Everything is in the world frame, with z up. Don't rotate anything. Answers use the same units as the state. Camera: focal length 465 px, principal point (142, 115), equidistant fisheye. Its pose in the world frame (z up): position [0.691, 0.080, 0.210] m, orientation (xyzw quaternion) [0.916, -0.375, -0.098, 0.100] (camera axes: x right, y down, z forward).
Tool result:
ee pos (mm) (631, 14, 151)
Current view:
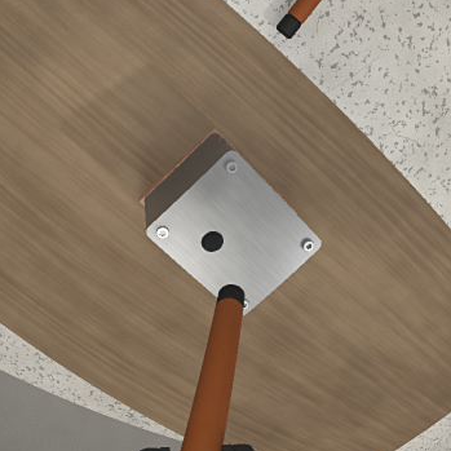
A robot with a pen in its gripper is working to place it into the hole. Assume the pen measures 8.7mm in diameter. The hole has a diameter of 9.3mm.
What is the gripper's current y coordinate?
14 mm
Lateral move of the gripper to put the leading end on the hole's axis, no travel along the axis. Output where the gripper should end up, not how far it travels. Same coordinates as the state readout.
(631, 13, 151)
